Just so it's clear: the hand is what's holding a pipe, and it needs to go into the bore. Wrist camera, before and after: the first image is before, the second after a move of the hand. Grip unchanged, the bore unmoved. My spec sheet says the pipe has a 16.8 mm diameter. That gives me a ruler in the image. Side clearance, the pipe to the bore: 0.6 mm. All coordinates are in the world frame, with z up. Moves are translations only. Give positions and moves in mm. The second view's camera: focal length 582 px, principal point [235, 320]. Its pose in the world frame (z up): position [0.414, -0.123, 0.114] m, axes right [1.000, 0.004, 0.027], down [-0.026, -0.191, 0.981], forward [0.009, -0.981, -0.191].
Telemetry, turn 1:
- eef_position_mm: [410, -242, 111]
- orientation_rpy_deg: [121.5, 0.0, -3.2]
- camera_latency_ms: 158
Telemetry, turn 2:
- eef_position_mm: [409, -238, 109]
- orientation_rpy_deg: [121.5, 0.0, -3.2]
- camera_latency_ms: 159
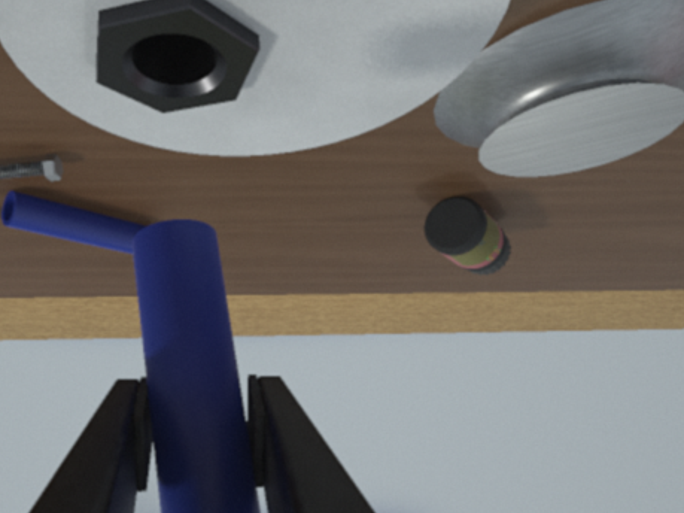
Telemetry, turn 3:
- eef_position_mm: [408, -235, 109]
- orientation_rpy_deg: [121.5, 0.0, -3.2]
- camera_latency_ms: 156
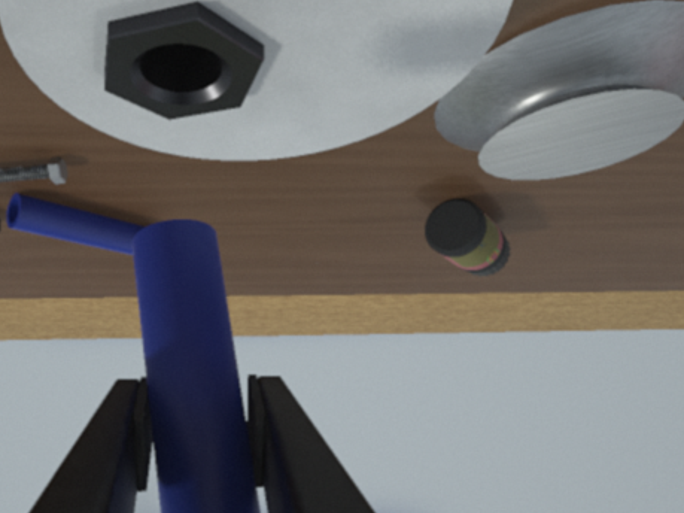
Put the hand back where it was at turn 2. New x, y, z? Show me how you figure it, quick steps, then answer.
Now at [408, -235, 109]
Move by [1, -3, 0]
x: 408 + 1 = 409
y: -235 - 3 = -238
z: 109 + 0 = 109
Answer: [409, -238, 109]
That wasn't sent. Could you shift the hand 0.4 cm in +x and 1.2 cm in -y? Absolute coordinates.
[412, -247, 109]
